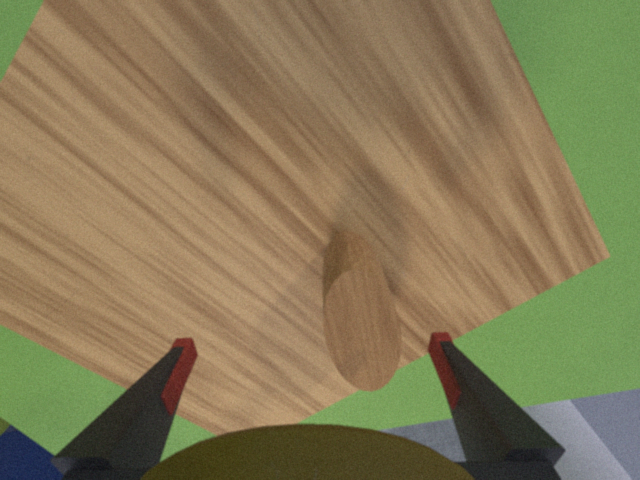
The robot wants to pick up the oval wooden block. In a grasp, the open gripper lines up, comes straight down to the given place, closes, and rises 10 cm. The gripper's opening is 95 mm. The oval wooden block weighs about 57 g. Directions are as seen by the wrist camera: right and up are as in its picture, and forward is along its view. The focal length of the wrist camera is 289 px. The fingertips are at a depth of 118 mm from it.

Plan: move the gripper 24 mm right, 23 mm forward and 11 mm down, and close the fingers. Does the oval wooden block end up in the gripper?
No.
